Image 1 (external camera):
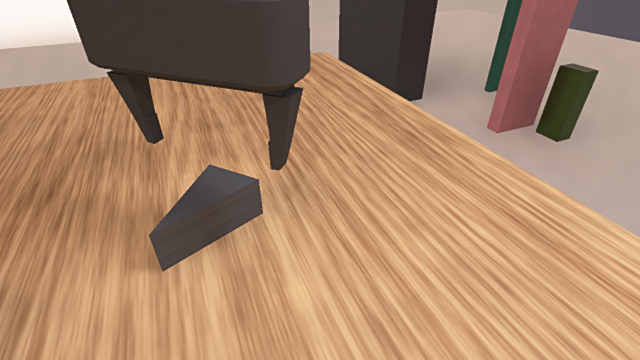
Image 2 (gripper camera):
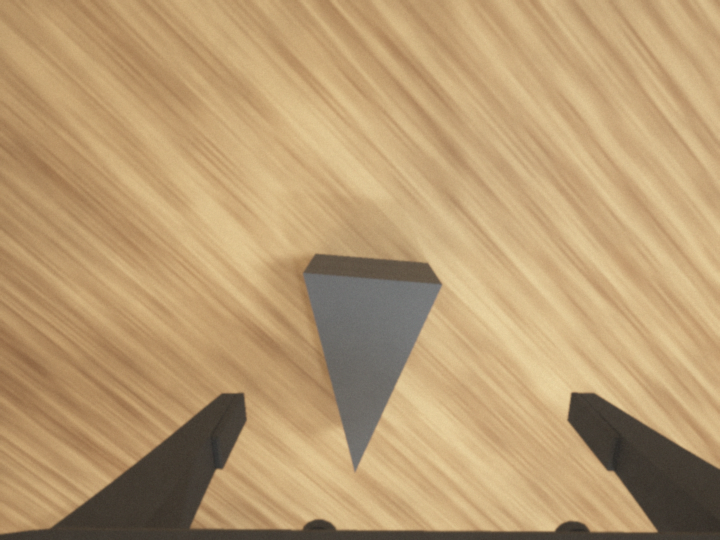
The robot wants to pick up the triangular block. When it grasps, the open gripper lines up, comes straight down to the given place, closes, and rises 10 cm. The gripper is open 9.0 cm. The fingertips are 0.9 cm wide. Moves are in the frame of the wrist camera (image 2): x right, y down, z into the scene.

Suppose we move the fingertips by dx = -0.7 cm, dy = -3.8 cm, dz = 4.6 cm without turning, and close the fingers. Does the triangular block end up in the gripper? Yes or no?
Yes

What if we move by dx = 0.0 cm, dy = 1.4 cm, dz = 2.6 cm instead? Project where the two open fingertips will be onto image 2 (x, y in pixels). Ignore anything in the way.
[267, 420] and [527, 420]

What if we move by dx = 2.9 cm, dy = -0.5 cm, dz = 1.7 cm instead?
[350, 371] and [628, 371]
